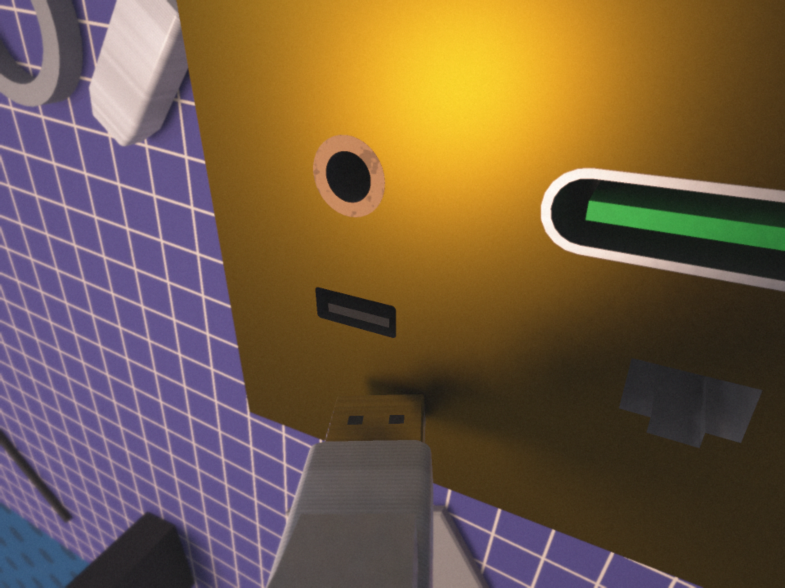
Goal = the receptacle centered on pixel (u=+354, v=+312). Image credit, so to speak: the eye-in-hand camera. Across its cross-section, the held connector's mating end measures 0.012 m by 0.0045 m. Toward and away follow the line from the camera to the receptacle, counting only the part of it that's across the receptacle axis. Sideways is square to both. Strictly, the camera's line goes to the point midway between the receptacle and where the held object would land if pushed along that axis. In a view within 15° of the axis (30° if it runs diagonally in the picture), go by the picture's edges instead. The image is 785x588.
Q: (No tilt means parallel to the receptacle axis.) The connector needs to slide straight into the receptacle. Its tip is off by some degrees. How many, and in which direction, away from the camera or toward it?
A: 18 degrees, away from the camera.
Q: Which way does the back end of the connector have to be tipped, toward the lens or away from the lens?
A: Away from the lens
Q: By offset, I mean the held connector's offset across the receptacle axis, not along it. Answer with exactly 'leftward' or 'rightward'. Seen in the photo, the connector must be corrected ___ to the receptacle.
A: leftward
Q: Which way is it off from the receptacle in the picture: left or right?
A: Right
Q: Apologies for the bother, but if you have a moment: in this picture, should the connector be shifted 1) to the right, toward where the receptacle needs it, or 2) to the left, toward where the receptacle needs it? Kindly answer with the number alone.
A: 2
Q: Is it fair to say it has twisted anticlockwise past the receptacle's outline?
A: Yes
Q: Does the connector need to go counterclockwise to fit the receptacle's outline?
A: No
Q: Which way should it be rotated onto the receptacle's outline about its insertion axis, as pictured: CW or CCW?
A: CW
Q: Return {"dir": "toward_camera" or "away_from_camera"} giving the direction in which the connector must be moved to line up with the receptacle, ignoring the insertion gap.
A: {"dir": "toward_camera"}
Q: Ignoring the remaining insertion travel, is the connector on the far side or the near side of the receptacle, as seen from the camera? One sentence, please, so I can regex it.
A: It is on the far side.
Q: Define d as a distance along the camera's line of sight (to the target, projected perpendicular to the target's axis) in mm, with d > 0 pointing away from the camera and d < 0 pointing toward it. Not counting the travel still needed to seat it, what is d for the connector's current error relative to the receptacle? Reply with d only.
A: 7.4
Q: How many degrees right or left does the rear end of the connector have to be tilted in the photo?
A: 16° left.
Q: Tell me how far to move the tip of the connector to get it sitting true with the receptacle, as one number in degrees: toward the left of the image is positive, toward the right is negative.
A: -16°
